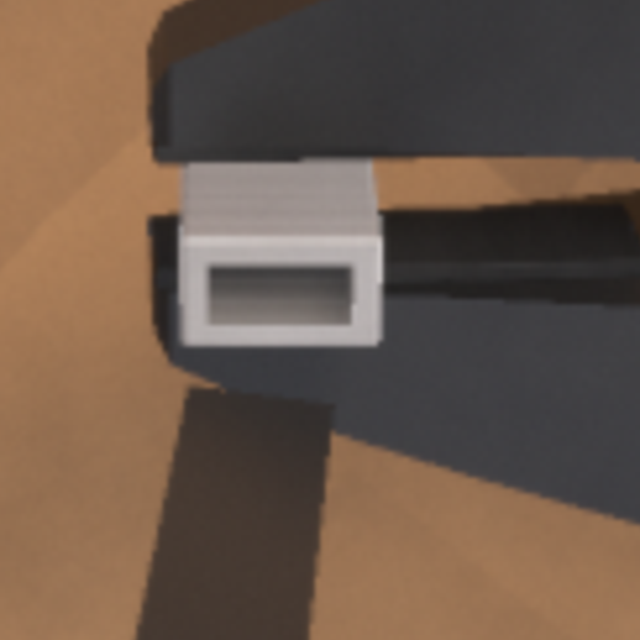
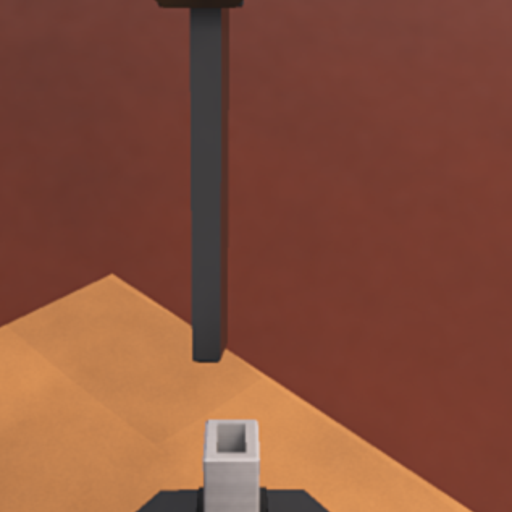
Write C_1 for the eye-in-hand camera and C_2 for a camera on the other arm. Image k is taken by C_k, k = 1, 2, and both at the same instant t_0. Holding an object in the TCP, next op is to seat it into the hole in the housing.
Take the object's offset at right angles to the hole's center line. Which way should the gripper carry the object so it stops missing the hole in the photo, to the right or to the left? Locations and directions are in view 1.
It should carry it to the right.

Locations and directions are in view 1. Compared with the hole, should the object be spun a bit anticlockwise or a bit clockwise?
anticlockwise

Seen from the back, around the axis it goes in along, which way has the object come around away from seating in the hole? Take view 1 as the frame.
Clockwise

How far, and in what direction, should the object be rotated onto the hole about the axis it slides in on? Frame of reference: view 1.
6 degrees counterclockwise

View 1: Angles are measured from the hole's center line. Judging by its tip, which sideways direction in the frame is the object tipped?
Right

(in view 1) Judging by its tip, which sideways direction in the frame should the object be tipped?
Left

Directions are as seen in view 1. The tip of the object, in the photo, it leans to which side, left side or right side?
right

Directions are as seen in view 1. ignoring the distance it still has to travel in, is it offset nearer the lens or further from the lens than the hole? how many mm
further from the lens, 2.6 mm

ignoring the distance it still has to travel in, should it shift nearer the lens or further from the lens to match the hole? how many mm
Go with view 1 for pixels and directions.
nearer the lens, 2.6 mm

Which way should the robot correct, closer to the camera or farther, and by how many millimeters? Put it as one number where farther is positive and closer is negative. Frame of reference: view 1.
-2.6 mm
